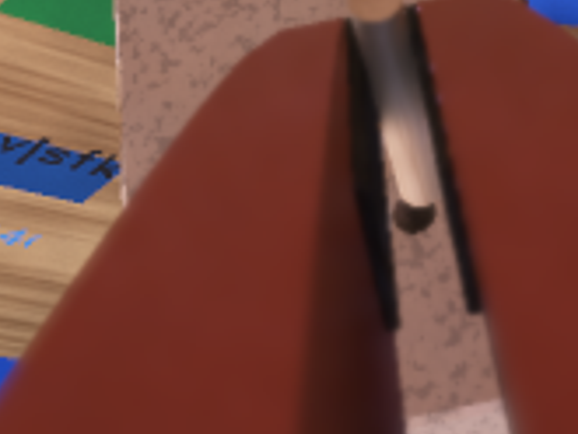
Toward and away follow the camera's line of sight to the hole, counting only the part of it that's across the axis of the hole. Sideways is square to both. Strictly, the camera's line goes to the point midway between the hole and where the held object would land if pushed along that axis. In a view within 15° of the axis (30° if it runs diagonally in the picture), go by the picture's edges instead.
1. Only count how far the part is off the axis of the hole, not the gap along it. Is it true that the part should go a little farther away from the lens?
Yes
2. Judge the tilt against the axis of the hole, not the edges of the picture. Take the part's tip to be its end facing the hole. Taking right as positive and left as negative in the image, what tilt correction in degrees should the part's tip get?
6.5°
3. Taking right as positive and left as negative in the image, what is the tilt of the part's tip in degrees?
-6.5°
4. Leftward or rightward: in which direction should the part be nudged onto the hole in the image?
Leftward
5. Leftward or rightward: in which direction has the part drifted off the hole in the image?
Rightward
